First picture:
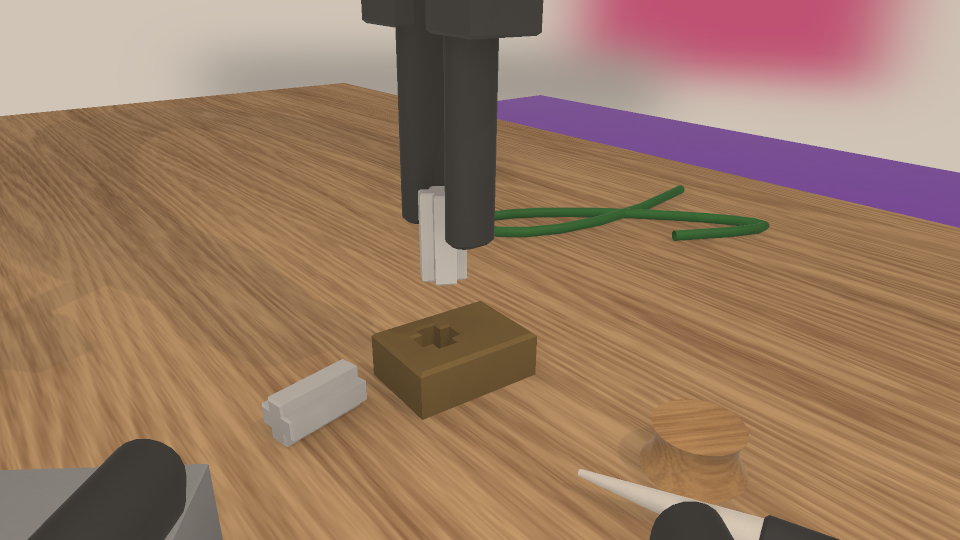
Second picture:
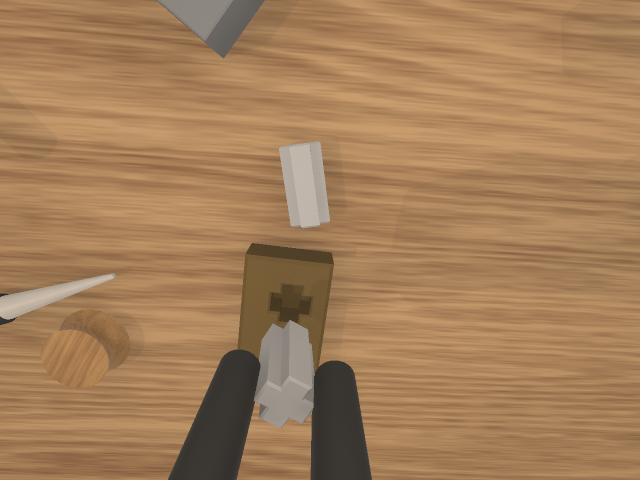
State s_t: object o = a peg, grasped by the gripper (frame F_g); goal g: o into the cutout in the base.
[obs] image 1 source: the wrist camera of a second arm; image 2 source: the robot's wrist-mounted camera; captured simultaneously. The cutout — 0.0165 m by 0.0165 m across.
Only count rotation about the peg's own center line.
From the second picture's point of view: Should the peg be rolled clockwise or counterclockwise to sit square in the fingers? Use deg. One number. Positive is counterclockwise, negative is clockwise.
26
